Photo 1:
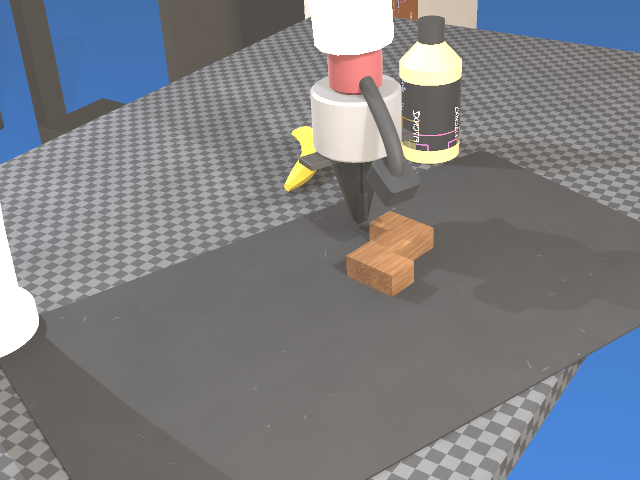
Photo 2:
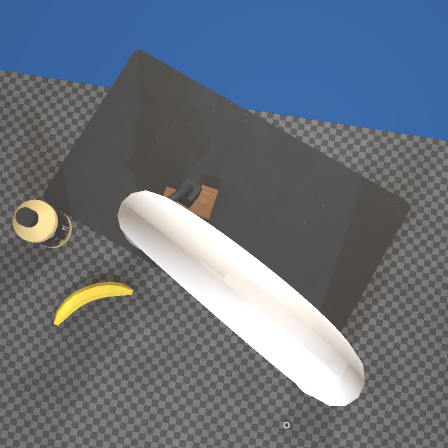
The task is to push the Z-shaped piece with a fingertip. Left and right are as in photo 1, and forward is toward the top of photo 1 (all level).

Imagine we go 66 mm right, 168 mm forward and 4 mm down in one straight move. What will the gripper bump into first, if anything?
The bottle
